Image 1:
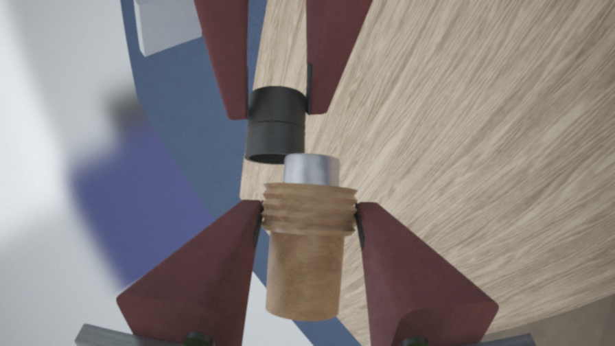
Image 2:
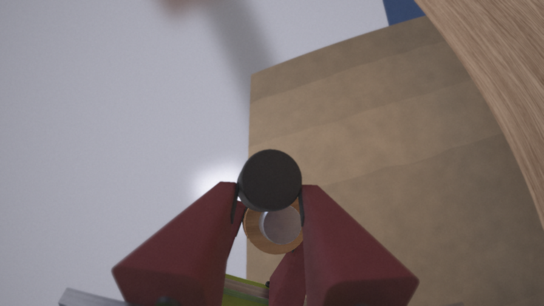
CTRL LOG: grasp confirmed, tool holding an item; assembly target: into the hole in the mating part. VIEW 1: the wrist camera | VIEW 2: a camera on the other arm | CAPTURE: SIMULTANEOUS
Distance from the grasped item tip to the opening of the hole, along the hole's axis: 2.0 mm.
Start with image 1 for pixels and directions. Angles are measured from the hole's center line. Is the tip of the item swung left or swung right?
It's swung right.

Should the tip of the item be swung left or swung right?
It should be swung left.

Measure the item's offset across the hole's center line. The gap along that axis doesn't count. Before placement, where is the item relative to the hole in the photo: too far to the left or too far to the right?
It's too far to the right.

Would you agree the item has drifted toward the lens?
Yes

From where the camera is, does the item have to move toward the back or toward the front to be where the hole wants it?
back

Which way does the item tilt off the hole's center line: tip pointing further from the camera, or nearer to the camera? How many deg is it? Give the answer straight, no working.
2° nearer

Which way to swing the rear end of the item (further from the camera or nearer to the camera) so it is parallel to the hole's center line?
Nearer
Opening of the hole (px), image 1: (274, 159)
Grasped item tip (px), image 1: (312, 158)
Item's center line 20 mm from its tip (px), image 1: (308, 221)
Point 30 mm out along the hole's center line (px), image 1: (271, 244)
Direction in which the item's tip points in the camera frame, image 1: [0.07, -0.99, 0.12]
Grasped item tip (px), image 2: (282, 224)
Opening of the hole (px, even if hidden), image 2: (261, 186)
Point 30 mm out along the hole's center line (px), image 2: (253, 191)
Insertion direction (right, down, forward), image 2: [0.18, -0.21, -0.96]
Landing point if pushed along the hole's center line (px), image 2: (283, 224)
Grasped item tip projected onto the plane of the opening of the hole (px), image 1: (312, 152)

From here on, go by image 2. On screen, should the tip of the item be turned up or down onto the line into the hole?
up

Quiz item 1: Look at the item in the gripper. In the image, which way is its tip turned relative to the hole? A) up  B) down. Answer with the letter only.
B

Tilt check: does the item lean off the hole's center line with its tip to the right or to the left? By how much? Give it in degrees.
2° right

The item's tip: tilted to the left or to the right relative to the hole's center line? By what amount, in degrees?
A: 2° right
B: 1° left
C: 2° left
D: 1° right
A
